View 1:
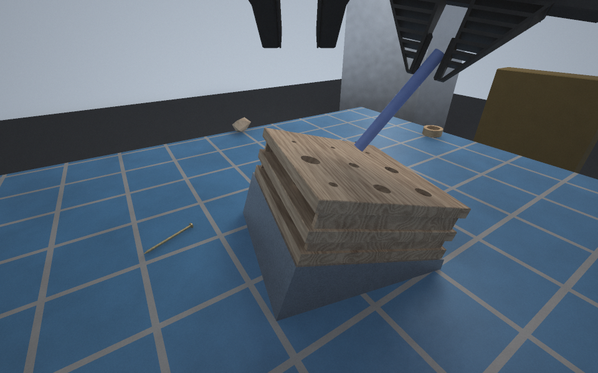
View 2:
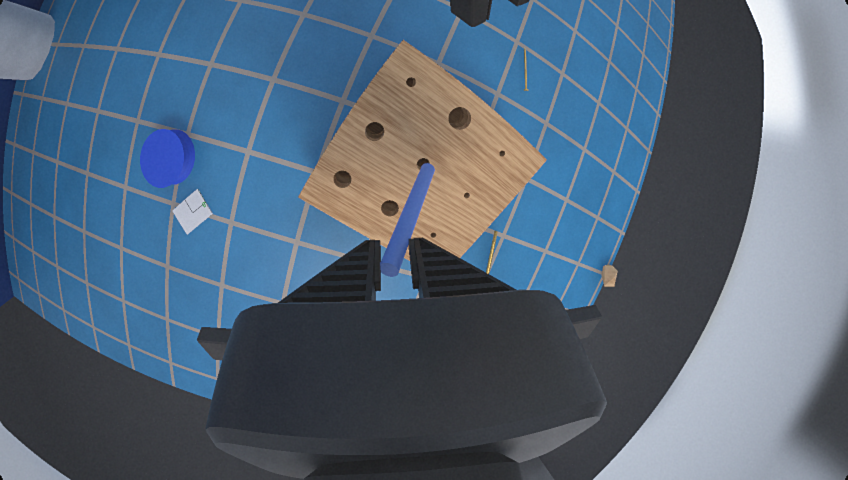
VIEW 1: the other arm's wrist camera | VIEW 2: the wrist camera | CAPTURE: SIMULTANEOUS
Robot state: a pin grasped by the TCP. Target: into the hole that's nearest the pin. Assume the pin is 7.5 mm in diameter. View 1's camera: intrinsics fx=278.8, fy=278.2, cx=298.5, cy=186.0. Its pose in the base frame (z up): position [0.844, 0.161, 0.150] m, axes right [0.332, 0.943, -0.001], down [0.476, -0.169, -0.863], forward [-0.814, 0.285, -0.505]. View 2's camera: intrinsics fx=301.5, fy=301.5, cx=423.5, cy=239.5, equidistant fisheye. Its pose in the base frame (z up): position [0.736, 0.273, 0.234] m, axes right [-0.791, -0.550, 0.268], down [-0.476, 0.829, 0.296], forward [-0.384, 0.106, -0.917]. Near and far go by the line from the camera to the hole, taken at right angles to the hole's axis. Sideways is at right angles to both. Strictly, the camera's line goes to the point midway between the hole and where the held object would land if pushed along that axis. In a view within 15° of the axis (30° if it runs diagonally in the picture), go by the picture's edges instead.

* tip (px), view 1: (358, 148)
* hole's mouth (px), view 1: (354, 165)
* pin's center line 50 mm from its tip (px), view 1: (412, 85)
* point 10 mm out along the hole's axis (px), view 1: (358, 152)
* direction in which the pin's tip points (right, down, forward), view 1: [-0.60, 0.73, 0.33]
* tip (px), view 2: (427, 169)
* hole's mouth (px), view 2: (423, 164)
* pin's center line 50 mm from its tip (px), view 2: (404, 229)
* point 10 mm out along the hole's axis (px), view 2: (425, 169)
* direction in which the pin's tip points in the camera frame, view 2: [0.20, -0.67, 0.71]
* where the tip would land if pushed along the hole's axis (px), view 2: (425, 162)
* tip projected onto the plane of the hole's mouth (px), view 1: (352, 164)
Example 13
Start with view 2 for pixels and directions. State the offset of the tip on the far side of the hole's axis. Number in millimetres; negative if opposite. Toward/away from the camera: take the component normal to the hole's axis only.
-0.4
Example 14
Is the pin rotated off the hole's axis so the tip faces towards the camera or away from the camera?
towards
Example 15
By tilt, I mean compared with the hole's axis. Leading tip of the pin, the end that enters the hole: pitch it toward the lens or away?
Away
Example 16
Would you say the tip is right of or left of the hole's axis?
right
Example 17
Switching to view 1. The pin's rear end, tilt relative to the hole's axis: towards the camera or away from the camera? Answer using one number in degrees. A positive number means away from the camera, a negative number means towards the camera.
7.3
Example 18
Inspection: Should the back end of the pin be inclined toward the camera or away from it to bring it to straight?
The back end should be inclined 7.3° toward the camera.
